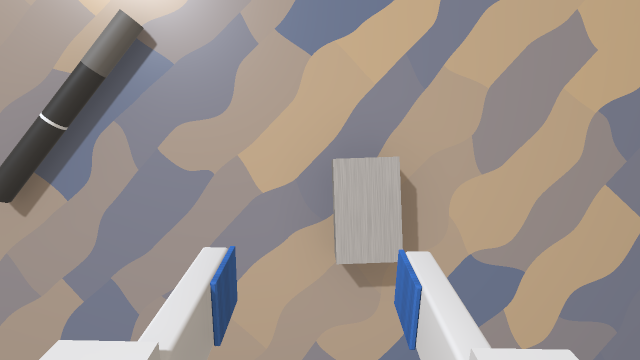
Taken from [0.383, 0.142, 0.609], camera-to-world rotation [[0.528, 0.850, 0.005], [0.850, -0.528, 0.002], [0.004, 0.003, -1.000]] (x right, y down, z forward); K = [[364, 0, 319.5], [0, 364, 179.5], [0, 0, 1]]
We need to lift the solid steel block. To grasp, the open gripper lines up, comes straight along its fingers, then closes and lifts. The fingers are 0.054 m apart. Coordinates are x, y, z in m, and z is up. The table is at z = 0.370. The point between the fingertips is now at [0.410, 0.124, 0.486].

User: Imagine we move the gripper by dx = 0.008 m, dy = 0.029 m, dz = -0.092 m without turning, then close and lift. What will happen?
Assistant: It's held firmly, and lifts cleanly.

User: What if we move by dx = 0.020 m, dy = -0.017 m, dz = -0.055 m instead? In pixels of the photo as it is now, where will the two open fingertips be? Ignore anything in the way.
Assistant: [253, 297] and [363, 299]

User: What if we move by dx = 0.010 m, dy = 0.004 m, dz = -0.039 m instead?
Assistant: [276, 265] and [397, 267]
